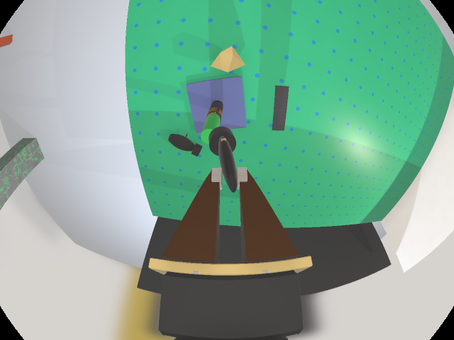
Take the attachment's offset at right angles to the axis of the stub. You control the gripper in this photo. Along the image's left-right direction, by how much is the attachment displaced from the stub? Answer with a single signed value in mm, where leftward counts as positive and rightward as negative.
-14.5 mm

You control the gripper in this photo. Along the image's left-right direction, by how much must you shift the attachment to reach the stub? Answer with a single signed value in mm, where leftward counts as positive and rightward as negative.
+14.5 mm

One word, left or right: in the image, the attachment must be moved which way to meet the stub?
left

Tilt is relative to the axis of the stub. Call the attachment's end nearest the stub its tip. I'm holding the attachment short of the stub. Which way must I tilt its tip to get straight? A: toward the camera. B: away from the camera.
A

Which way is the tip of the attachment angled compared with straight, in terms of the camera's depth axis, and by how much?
Away from the camera, 4°

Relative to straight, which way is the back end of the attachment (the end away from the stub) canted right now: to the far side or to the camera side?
Camera side

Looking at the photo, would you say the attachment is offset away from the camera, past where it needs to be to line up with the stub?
No

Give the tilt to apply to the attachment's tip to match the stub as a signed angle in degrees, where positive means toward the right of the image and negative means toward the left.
+8°
